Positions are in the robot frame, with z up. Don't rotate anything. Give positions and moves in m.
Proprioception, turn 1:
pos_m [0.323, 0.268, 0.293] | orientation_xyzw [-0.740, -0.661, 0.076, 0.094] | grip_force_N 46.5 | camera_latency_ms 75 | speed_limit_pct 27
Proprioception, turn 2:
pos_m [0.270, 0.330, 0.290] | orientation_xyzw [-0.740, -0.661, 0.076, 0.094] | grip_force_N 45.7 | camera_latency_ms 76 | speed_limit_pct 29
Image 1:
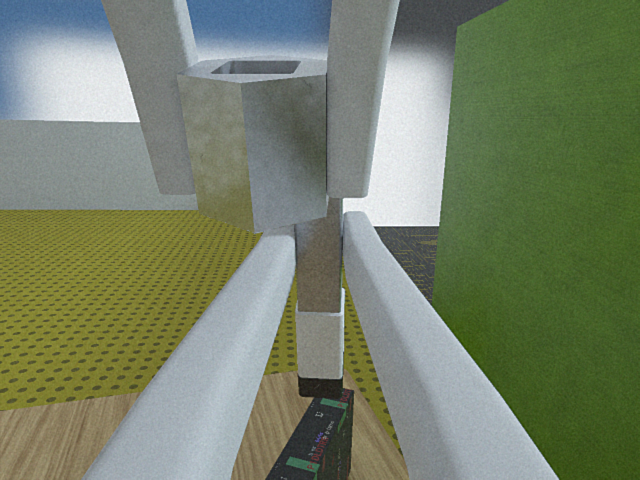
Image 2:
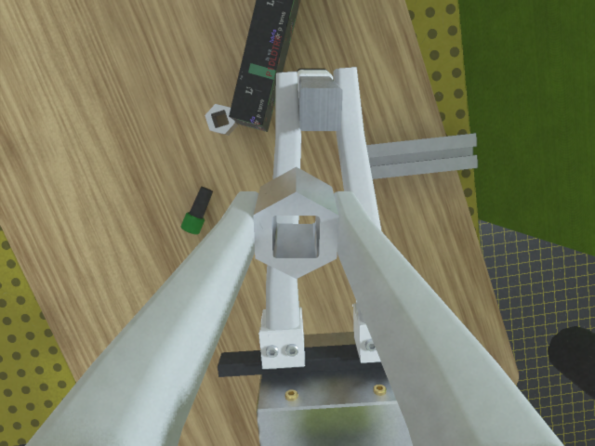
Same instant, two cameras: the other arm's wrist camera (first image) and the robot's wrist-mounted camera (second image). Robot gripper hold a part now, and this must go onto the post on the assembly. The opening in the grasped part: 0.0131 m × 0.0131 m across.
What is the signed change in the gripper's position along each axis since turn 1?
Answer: [-0.053, 0.062, -0.003]
